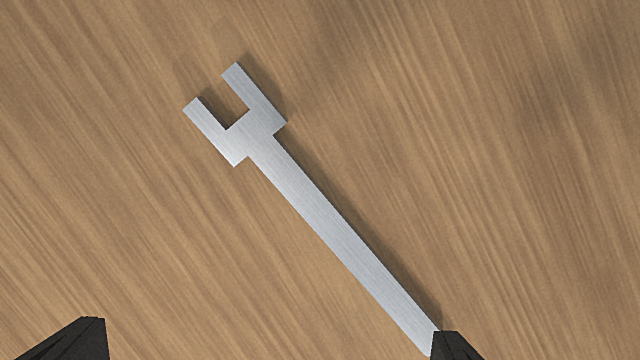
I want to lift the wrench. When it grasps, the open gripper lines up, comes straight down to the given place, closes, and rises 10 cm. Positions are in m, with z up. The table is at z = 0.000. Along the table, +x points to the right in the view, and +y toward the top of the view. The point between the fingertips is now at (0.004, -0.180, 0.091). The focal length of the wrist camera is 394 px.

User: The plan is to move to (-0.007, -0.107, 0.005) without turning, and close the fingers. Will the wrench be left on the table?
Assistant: Yes
